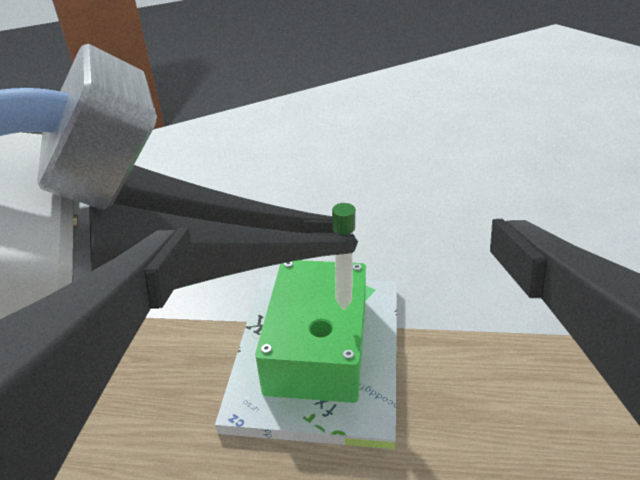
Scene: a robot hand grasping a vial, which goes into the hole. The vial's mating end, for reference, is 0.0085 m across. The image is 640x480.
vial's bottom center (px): (343,308)
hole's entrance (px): (321,327)
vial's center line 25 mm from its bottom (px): (343,273)
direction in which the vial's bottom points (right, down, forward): [0.03, 0.78, 0.63]
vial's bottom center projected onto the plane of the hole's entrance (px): (344,322)
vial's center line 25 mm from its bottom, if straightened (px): (343,272)
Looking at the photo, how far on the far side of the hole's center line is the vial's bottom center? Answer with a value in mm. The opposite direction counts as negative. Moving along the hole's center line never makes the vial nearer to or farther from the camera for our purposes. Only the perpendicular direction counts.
3.8
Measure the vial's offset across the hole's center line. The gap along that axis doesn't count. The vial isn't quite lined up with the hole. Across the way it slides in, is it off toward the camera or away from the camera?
away
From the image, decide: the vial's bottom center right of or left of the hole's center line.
right
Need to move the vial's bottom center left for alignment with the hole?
yes
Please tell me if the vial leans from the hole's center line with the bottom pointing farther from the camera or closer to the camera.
farther
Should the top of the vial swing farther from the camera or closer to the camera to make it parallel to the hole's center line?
farther
